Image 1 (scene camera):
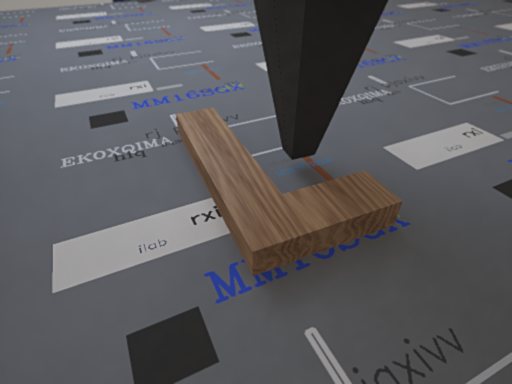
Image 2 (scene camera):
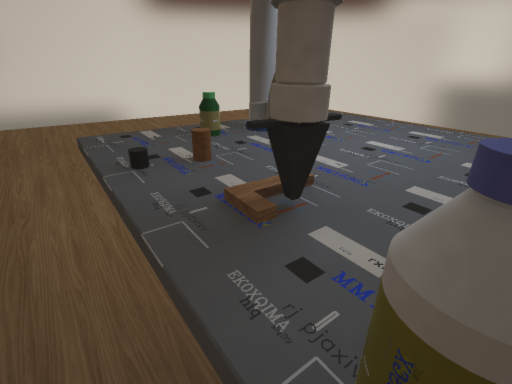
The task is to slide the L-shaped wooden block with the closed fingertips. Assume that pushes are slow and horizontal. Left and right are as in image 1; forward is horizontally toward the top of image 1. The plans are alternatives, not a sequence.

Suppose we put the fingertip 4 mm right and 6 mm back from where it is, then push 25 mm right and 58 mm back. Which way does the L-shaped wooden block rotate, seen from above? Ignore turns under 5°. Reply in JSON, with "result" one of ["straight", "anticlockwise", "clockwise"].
{"result": "clockwise"}

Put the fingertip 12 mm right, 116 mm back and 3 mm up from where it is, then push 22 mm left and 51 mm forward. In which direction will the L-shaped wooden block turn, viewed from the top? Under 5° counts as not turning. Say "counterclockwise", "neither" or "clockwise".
neither

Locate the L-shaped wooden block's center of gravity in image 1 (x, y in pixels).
[253, 179]

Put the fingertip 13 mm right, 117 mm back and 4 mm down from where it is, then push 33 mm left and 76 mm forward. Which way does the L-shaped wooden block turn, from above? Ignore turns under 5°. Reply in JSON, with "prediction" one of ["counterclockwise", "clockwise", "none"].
{"prediction": "none"}

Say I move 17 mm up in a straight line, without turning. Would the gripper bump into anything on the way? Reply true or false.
false

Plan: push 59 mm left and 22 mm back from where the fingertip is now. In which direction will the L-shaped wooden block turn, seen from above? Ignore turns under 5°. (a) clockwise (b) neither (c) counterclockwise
c
